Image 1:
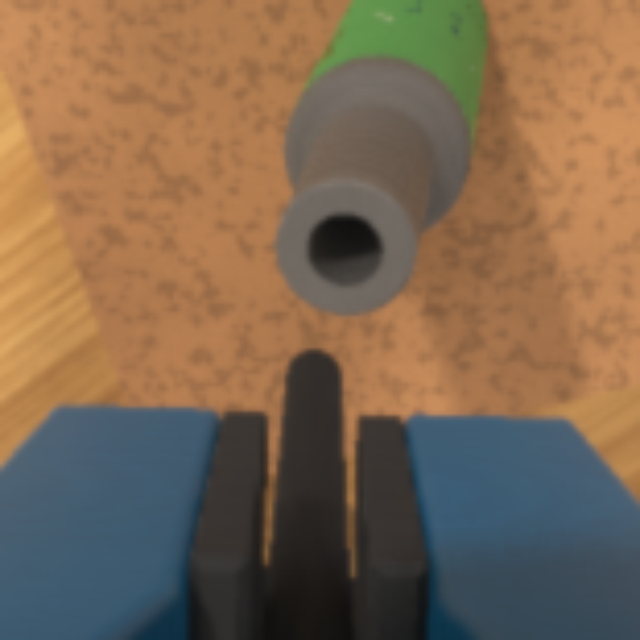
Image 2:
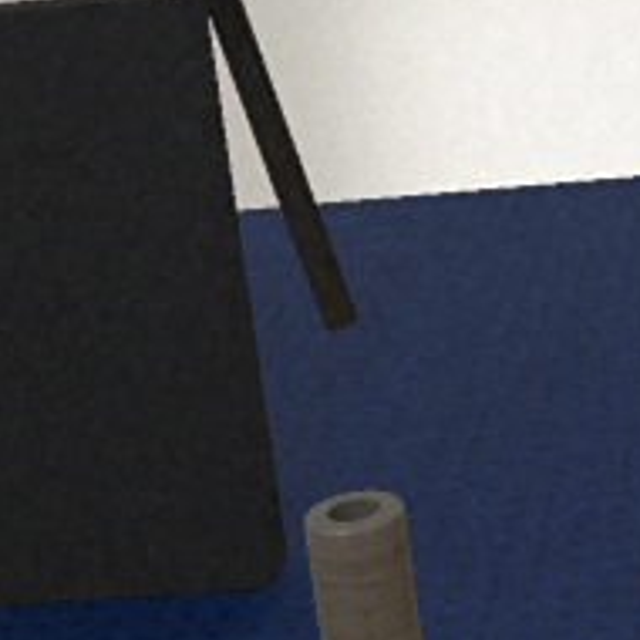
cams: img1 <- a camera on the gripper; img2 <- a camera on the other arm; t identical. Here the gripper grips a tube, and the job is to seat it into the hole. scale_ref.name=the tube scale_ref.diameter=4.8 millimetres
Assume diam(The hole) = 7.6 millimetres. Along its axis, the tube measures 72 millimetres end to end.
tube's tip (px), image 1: [313, 376]
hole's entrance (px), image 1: [344, 250]
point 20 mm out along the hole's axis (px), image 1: [321, 320]
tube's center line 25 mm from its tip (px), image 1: [311, 452]
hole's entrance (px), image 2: [353, 510]
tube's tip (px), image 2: [342, 324]
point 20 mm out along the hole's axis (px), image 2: [334, 376]
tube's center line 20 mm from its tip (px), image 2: [293, 193]
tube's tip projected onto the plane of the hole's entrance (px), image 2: [366, 503]
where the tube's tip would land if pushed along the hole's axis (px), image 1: [345, 274]
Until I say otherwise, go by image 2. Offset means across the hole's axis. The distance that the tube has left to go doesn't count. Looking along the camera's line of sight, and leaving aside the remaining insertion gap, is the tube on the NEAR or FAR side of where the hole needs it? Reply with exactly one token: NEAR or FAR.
FAR
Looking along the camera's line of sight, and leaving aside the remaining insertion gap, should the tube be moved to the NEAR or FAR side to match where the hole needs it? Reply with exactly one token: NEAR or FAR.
NEAR
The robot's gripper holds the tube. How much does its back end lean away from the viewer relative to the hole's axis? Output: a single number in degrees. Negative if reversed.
-1
